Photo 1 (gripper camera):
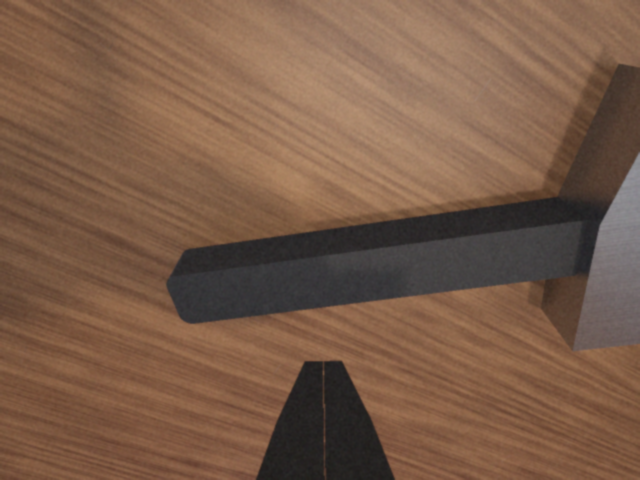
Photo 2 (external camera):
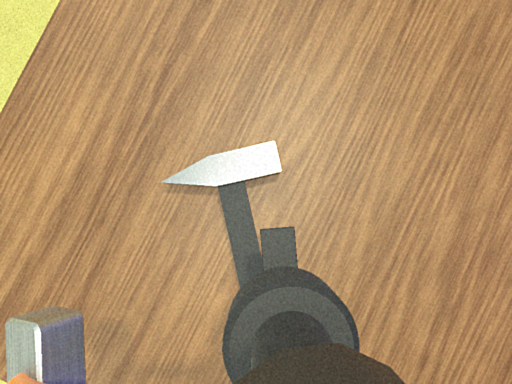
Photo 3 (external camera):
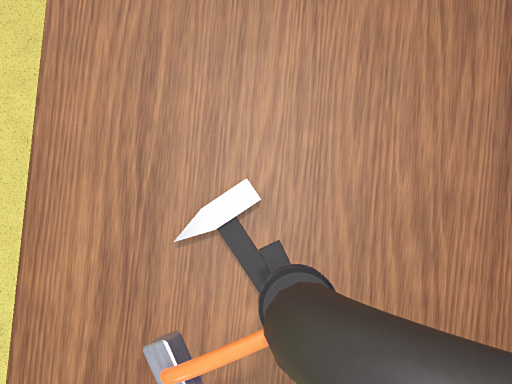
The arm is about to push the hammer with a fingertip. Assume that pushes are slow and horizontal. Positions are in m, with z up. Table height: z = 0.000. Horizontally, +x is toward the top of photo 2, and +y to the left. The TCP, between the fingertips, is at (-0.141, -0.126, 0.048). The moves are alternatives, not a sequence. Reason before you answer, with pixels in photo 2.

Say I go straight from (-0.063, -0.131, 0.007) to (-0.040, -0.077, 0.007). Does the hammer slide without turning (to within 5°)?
Center of mass: (233, 177)
Path: (280, 201) to (223, 177)
Looking along the push, its line passes 0.004 m left of the center of mass.
The fingertip meets that side 35° from head-on, so it slides along it, and the force ends up left of the center of mass.
That turns it clockwise.
Answer: No

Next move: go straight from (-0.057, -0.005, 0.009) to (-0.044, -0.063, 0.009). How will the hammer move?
Center of mass: (233, 177)
Path: (146, 195) to (207, 181)
Looking along the push, its line passes 0.002 m left of the center of mass.
The fingertip meets that side 74° from head-on, so it slides along it, and the force ends up left of the center of mass.
That turns it clockwise.
Answer: It slides, and turns clockwise by about 10° (seen from above).
